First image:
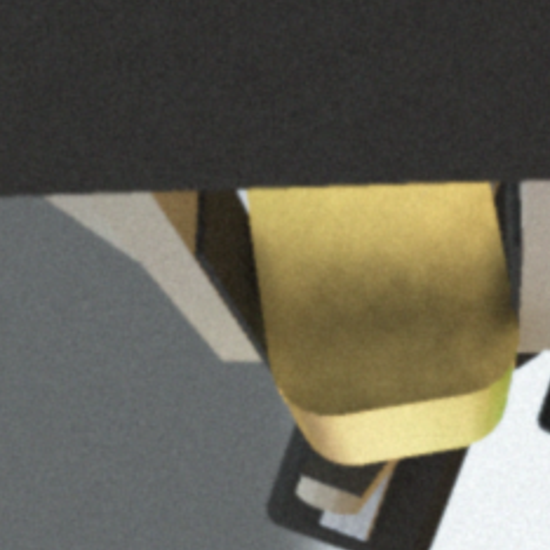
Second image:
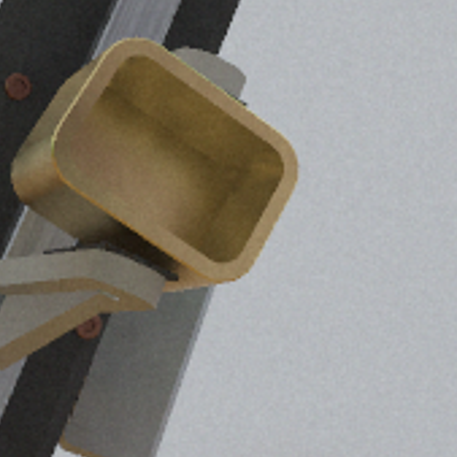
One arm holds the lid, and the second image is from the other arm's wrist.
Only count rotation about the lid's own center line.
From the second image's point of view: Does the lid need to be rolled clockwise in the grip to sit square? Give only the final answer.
no
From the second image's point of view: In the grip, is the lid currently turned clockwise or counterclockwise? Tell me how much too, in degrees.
9 degrees clockwise
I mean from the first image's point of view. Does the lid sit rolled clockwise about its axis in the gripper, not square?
no
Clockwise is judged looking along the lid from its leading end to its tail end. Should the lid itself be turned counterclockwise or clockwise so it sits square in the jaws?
counterclockwise
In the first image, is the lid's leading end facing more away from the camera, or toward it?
away
